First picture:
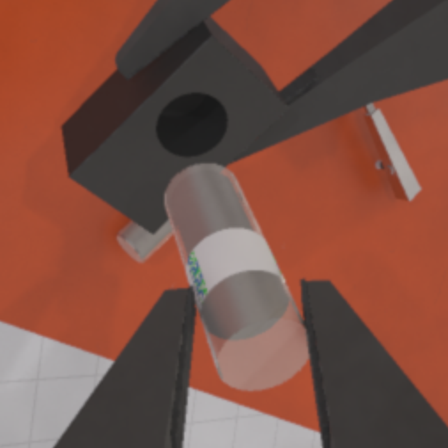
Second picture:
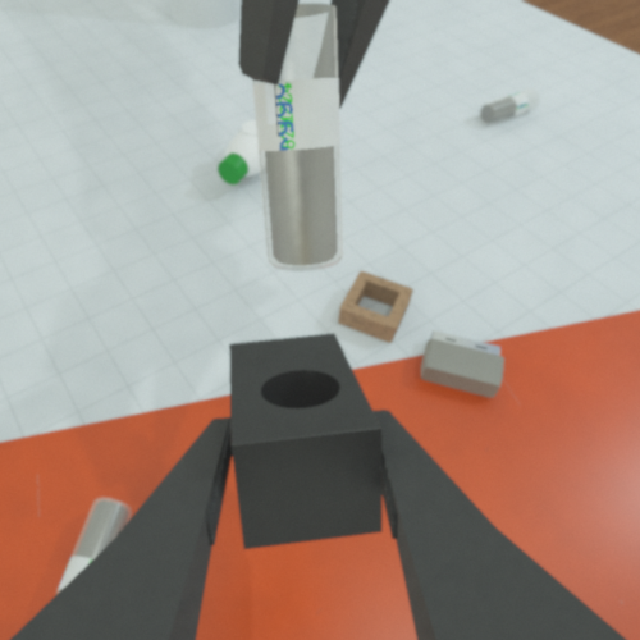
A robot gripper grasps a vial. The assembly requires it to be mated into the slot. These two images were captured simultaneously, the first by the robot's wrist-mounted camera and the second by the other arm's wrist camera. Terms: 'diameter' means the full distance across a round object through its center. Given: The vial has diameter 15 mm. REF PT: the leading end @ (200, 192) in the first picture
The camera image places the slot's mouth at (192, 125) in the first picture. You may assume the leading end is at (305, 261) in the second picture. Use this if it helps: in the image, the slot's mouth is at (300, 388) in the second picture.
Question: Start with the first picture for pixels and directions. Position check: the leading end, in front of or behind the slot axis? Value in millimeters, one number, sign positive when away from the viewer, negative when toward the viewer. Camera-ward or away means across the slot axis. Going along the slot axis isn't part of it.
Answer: -1.5
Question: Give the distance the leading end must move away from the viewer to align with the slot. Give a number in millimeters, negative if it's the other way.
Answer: +1.5
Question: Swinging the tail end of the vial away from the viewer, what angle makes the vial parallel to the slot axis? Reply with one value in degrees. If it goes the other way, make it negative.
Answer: 0
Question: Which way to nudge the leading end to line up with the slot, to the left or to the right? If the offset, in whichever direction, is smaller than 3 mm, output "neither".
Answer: right
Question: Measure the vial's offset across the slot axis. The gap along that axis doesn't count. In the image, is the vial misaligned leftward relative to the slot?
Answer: Yes
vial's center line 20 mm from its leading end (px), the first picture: (225, 256)
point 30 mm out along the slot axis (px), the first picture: (224, 200)
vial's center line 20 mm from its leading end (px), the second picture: (299, 156)
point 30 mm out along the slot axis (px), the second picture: (291, 249)
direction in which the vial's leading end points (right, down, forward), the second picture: [0.07, 0.93, 0.37]
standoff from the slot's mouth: 26.6 mm
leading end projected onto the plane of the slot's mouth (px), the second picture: (312, 380)
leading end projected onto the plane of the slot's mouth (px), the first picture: (174, 126)
